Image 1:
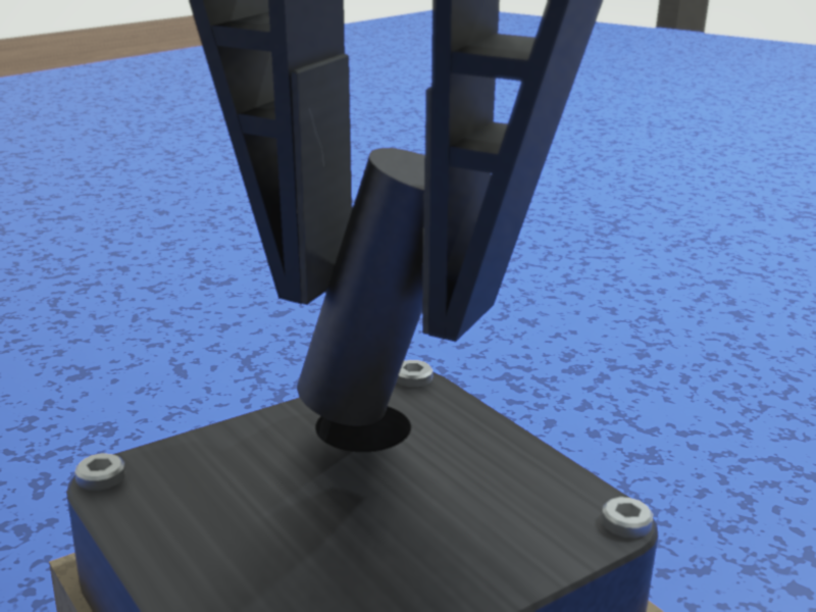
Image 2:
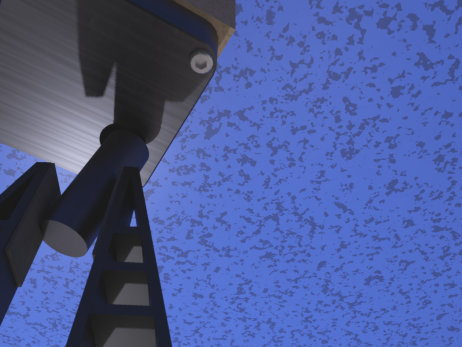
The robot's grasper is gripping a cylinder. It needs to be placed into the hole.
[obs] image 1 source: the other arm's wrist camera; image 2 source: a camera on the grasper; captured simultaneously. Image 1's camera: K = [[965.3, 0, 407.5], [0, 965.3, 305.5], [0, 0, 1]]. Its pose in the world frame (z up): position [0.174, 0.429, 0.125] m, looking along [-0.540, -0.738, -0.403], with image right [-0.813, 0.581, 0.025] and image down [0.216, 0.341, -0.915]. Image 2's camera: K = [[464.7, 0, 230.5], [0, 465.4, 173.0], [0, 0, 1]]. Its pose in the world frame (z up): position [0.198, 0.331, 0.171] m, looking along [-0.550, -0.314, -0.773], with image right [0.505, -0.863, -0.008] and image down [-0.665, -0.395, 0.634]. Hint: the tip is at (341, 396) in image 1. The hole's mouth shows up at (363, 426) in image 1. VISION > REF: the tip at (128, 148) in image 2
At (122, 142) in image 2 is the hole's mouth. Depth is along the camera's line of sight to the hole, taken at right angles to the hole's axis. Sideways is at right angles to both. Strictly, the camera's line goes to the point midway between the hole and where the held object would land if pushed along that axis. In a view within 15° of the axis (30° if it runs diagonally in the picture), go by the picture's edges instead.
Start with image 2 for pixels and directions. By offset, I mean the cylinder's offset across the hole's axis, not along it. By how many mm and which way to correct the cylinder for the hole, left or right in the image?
2.3 mm left

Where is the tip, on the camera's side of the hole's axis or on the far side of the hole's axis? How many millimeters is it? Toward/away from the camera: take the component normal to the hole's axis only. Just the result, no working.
camera's side, 2.5 mm

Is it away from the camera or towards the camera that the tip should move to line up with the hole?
away

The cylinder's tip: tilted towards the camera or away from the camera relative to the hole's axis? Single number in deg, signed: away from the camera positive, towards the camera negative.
-9

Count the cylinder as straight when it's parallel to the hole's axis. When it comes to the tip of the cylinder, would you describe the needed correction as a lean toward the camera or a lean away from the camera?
Away

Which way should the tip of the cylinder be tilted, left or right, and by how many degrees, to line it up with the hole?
Left, 14 degrees
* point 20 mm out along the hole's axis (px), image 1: (364, 311)
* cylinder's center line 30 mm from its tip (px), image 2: (80, 214)
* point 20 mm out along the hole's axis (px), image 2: (110, 181)
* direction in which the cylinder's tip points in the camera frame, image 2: [0.29, -0.65, 0.70]
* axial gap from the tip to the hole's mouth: 5.3 mm
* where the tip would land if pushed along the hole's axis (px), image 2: (131, 138)
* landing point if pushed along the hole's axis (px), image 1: (341, 426)
